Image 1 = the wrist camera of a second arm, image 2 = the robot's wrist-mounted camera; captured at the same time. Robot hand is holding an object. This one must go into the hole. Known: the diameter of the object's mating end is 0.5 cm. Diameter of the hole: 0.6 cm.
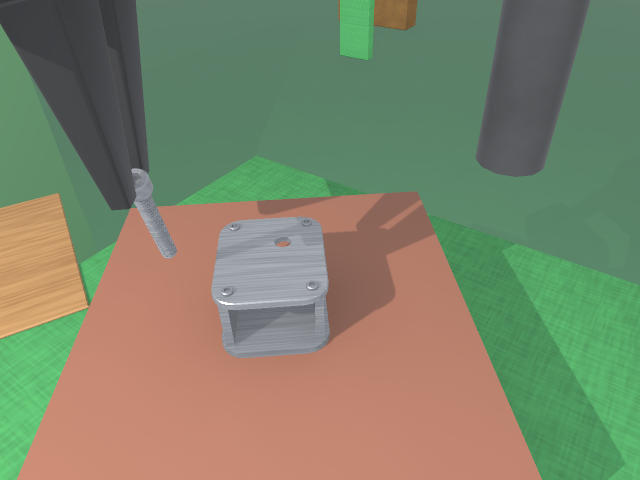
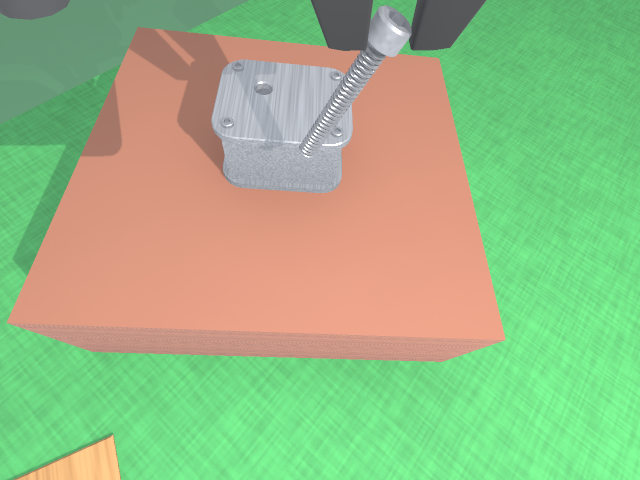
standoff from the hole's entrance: 10.2 mm
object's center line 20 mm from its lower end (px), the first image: (152, 218)
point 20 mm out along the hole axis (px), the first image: (278, 194)
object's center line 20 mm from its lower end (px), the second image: (344, 95)
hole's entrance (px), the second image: (263, 88)
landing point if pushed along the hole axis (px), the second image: (304, 174)
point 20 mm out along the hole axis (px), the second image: (260, 29)
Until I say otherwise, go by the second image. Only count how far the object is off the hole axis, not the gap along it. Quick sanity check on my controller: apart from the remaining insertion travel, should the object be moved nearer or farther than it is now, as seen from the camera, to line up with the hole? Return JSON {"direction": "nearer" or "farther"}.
{"direction": "farther"}
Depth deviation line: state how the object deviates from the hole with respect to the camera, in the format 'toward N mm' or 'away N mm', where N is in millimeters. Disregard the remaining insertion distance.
toward 37.1 mm
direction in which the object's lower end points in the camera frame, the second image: [-0.46, 0.42, 0.78]
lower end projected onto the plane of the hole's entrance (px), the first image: (175, 275)
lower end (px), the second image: (306, 151)
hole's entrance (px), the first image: (283, 240)
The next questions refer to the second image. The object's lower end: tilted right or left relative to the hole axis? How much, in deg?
22 degrees left
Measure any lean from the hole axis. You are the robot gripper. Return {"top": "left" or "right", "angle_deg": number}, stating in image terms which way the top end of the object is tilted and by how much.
{"top": "right", "angle_deg": 22}
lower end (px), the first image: (169, 252)
